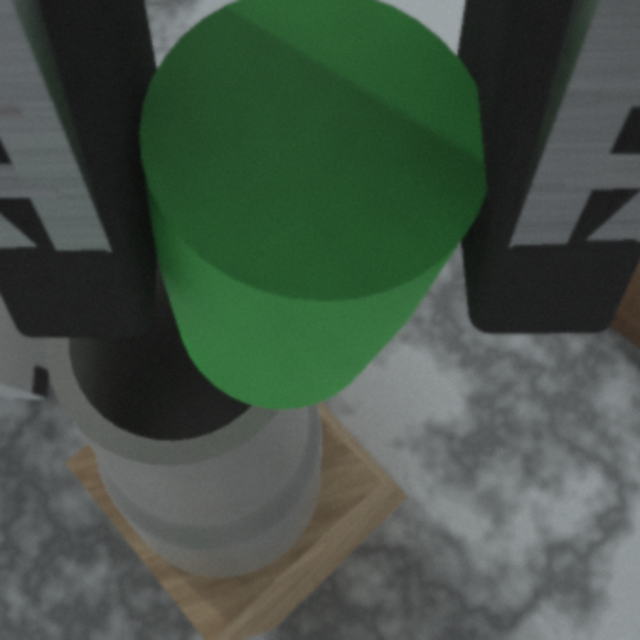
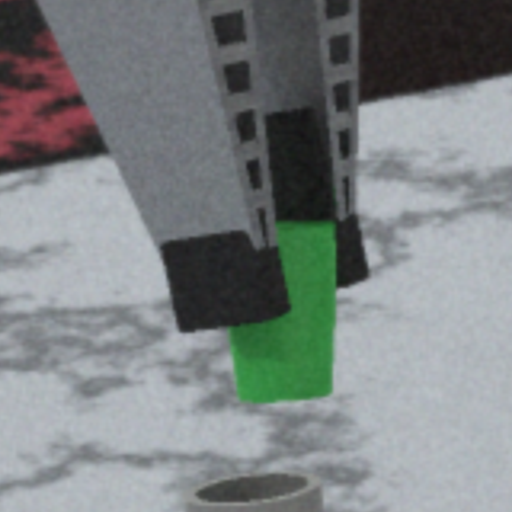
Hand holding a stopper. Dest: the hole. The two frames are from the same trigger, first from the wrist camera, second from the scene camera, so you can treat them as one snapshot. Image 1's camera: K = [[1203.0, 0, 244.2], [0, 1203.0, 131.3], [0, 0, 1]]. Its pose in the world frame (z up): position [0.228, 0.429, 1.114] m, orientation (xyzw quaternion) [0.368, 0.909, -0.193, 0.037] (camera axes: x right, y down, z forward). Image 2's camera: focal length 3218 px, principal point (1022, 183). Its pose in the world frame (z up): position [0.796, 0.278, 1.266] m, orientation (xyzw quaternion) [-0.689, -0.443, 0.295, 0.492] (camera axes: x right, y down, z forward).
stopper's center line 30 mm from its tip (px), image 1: (312, 152)
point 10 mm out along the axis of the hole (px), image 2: (247, 436)
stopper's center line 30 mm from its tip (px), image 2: (277, 240)
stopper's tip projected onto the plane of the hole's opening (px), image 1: (284, 359)
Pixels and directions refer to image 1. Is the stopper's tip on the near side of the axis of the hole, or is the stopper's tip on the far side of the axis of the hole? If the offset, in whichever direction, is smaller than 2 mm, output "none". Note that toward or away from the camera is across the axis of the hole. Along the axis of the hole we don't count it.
near side
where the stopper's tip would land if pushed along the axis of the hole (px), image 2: (293, 473)
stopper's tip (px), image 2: (285, 396)
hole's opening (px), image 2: (252, 488)
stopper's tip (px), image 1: (279, 308)
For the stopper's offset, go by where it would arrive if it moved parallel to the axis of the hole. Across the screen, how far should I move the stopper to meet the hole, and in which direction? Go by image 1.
10 mm to the left
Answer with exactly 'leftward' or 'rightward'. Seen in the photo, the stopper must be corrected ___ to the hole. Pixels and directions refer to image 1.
leftward
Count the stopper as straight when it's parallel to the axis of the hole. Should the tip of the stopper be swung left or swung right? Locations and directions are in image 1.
It should be swung right.
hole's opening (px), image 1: (174, 333)
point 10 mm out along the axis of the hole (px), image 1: (162, 299)
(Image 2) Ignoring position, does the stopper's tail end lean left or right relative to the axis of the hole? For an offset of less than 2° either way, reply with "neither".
right
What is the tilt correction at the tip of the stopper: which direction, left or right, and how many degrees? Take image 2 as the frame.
Right, 3°
